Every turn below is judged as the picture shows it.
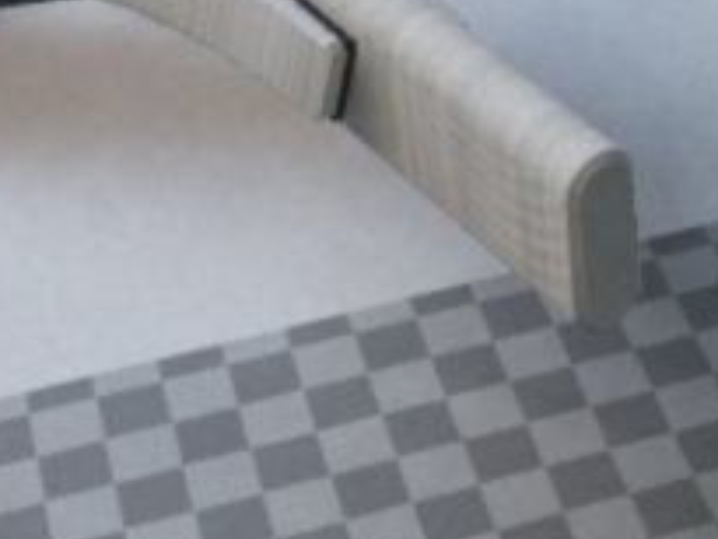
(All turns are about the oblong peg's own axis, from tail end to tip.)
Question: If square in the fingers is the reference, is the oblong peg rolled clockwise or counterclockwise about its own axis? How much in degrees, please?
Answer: Counterclockwise, 17 degrees
